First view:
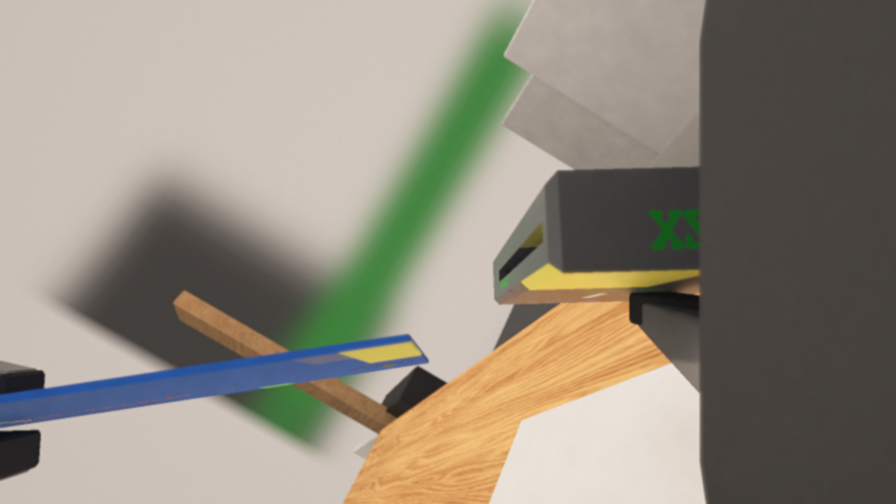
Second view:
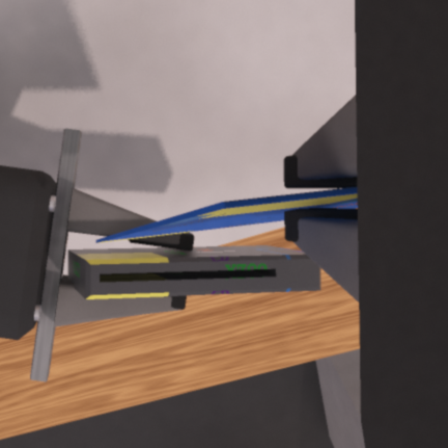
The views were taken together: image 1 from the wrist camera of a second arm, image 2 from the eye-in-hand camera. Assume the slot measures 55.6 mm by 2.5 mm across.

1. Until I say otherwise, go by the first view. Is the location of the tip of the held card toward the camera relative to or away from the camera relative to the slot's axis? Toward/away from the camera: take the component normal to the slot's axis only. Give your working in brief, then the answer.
The first view: tip at [422, 352], slot at [514, 260]
The second view: tip at [192, 230], slot at [190, 275]
Let g be the gap along the axis, d the offset away from the first view's camera, and s the offset downward in the first view
s ≈ 14.1 mm
In the first view it looks 14.3 mm out along the axis: 0.99 g + 0.12 d - 0.01 s = 14.3
In the second view it looks -3.4 mm out along the axis: 0.36 g + 0.89 d - 0.29 s = -3.4
Solving: g = 15.2 mm, d = -5.4 mm
Answer: toward
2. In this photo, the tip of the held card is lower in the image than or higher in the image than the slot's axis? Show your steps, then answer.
Tip at [422, 352], slot at [514, 260]
Gap along the axis ≈ 15.2 mm
Pushed straight in, it lands at [522, 350]
Its miss has a component of 89.4 px down in the image
Scale that way ≈ 6.33 px/mm
Offset = 89.4 / 6.33 = 14.1 mm
Answer: lower
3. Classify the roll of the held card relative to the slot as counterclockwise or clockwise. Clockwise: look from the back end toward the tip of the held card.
counterclockwise
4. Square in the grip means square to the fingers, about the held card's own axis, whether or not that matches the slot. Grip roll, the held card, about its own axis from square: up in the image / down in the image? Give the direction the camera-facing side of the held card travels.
up
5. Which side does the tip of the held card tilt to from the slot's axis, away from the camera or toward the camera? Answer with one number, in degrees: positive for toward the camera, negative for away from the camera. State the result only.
-1
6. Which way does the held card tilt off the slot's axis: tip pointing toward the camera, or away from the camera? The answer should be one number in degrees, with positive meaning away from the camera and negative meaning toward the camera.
1
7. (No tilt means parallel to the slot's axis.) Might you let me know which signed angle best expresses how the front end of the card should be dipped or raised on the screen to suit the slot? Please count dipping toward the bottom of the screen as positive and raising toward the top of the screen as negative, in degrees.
+7°
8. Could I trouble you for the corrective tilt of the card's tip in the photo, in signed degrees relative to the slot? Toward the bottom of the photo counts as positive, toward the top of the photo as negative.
+7°
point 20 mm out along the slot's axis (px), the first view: [393, 263]
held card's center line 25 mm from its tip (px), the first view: [258, 377]
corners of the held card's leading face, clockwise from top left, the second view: [100, 239], [277, 218], [278, 221], [101, 242]
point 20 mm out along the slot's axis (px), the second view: [216, 284]
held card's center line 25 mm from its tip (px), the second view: [229, 222]
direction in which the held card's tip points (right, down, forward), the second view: [-0.18, 0.14, 0.97]
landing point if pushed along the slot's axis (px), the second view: [174, 227]
